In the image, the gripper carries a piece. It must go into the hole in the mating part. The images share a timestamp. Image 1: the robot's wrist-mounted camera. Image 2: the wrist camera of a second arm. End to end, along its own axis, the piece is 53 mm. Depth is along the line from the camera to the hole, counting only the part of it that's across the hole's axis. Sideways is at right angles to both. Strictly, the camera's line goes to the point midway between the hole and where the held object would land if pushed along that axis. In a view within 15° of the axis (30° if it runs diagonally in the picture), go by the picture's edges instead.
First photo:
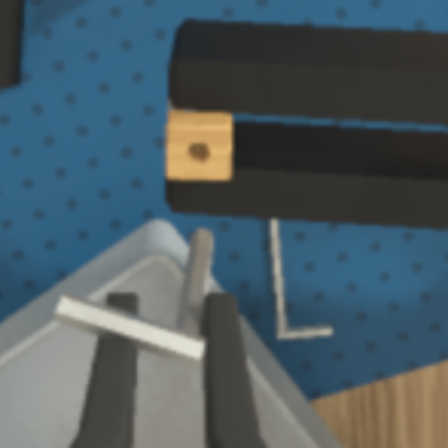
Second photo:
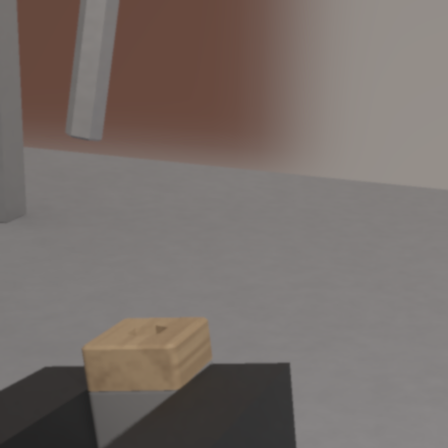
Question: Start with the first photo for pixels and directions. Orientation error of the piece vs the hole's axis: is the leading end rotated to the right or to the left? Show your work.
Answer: Leading end at [202, 238]
50 mm back along its center line: [186, 346]
If it were straight, that would be at [204, 430]
The difference has a component of 16.9 px to the left
At about 7.49 px/mm, that's 16.9 / 7.49 = 2.3 mm
Its tail end leans asin(2.3 / 50) = 3° that way, so its leading end points to the right
So: Right
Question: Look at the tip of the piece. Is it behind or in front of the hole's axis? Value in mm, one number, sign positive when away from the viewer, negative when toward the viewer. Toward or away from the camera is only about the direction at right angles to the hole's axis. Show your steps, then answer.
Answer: The first photo: leading end at [202, 238], hole at [198, 153]
The second photo: leading end at [83, 137], hole at [147, 330]
Let g be the gap along the axis, d the offset away from the first photo's camera, and s the offset to the right in the first photo
s ≈ 0.6 mm
In the first photo it looks 14.9 mm out along the axis: 0.44 g + 0.9 d = 14.9
In the second photo it looks 24.4 mm out along the axis: 0.96 g + 0.11 d - 0.25 s = 24.4
Solving: g = 25.1 mm, d = 4.3 mm
So: 4.3
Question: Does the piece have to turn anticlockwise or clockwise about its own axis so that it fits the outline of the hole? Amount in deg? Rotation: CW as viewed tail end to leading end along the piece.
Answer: Anticlockwise, 15 degrees
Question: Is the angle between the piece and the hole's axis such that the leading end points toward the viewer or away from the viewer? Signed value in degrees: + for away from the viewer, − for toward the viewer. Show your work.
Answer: If it were straight, the piece would be seen about 30° from end-on
It's seen about 16° from end-on
Its tail end leans 30 - 16 = 14° toward the viewer, so its leading end points away from the viewer
So: 14
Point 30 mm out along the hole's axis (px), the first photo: [198, 232]
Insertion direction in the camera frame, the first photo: [0.02, -0.34, 0.94]
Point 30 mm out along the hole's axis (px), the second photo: [114, 95]
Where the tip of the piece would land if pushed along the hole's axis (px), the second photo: [112, 333]
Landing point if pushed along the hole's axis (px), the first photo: [201, 172]
